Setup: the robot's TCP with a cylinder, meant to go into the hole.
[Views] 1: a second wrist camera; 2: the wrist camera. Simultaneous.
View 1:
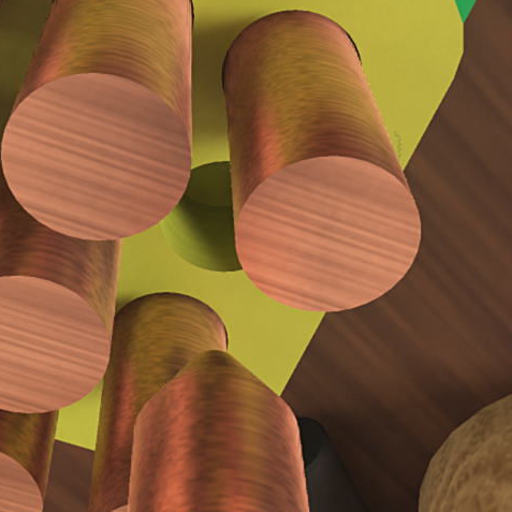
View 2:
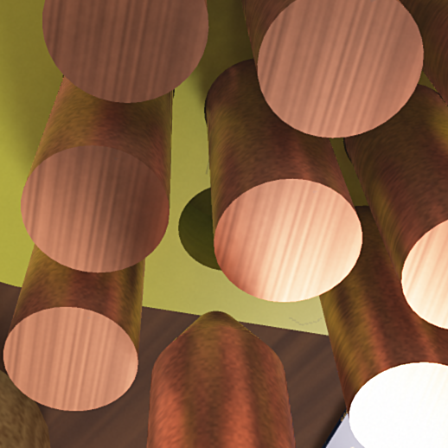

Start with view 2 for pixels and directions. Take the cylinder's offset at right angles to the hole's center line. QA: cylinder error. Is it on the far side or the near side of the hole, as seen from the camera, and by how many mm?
Near side, 1.7 mm

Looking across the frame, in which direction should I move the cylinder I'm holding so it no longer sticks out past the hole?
To the right.

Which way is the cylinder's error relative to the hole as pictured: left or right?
Left
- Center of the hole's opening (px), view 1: [225, 218]
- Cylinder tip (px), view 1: [214, 370]
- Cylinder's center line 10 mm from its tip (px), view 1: [215, 435]
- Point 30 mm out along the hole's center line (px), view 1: [233, 362]
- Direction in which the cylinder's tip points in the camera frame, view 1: [0.03, -0.44, 0.90]
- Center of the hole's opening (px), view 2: [230, 228]
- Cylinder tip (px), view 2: [215, 327]
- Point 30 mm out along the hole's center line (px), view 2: [241, 347]
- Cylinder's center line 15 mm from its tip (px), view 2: [219, 408]
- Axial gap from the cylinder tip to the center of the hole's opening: 0.0276 m
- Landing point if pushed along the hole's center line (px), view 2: [210, 221]
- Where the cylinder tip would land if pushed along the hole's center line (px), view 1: [210, 237]
